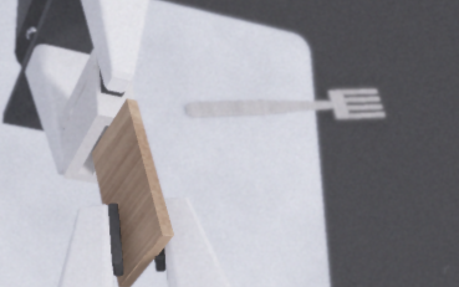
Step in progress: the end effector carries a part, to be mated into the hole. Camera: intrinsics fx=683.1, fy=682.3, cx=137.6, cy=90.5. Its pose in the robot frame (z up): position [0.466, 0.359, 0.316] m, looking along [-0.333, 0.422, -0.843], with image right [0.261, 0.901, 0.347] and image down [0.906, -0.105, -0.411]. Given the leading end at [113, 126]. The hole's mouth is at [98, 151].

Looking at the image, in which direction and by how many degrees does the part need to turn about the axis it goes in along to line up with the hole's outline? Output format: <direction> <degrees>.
counterclockwise 4
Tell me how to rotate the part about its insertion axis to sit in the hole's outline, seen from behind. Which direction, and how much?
Counterclockwise, 4 degrees
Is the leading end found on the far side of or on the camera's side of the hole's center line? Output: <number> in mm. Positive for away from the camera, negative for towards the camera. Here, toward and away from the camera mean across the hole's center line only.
-16.0
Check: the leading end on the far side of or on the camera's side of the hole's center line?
camera's side
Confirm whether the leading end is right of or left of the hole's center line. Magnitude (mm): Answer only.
right, 4.0 mm
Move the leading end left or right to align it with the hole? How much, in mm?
left, 4.0 mm
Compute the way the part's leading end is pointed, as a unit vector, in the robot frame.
[-0.91, 0.19, -0.36]
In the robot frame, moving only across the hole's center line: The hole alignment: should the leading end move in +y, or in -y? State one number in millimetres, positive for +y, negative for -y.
0.2
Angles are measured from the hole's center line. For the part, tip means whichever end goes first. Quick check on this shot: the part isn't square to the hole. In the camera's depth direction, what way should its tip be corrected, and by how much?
Toward the camera, 2°
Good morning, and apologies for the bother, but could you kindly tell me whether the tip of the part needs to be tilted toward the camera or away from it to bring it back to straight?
Toward
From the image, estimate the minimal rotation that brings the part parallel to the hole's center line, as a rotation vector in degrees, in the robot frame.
[3, 3, -5]
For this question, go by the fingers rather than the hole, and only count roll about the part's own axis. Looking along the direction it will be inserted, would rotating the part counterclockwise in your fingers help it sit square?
Yes
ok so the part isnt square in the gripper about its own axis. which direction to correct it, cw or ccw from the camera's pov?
ccw
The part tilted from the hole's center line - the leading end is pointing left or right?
left
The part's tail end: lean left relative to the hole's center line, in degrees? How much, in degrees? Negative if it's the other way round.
-7
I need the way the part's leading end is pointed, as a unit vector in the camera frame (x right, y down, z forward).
[-0.20, -0.70, 0.69]
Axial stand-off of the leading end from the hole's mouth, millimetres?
5.6 mm
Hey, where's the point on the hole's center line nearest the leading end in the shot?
[99, 169]
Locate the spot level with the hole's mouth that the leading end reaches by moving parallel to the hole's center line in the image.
[112, 108]
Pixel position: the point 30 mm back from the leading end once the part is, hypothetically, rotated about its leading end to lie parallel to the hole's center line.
[122, 242]
